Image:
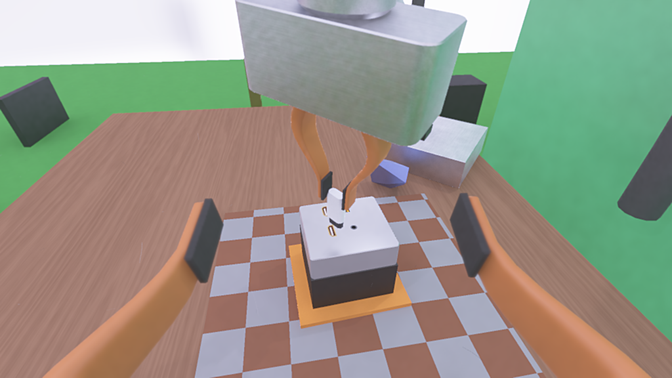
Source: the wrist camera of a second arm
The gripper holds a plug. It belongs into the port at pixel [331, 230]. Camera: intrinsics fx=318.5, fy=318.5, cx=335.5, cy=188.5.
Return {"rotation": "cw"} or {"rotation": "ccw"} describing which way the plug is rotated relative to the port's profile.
{"rotation": "ccw"}

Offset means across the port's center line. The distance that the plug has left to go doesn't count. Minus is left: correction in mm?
-3.4 mm

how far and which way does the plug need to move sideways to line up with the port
3.4 mm left

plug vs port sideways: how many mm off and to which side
3.4 mm, right

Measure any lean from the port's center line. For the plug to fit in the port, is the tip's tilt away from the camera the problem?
Yes

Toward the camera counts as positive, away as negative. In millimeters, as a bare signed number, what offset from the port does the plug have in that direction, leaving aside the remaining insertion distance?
11.8

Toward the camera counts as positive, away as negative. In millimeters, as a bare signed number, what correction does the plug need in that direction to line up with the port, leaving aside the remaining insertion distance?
-11.8

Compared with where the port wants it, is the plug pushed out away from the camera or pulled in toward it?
Pulled in
